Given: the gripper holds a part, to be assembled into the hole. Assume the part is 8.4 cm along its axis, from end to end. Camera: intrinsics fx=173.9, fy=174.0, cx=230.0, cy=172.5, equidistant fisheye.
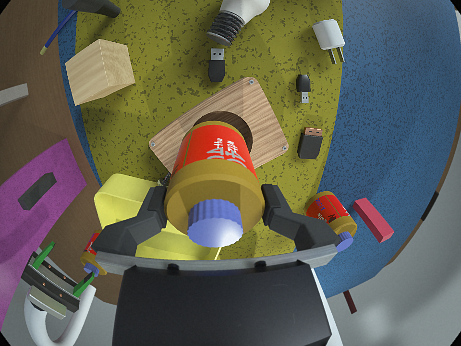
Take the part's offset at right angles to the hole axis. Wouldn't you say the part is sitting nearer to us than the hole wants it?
No

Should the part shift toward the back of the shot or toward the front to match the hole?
Toward the front

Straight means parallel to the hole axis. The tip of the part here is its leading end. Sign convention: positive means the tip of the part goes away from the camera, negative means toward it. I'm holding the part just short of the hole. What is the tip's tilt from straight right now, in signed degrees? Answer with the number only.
-7.1

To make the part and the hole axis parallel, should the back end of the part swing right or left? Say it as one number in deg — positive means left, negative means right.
2.0

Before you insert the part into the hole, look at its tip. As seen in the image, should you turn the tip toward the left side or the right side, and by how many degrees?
The right side, 2.0 degrees

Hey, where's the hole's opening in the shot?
(220, 142)

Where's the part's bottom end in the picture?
(213, 150)

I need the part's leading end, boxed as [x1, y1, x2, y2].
[183, 122, 243, 174]

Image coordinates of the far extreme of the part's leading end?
(213, 174)

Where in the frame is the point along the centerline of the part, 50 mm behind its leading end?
(213, 189)

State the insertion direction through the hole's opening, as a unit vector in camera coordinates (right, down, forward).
[-0.06, -0.51, 0.86]

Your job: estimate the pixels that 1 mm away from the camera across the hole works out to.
1.0

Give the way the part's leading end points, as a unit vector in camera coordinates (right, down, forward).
[-0.09, -0.61, 0.79]

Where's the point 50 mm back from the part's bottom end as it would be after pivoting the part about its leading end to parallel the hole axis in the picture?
(211, 182)

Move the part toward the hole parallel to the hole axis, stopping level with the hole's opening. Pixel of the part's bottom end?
(213, 145)
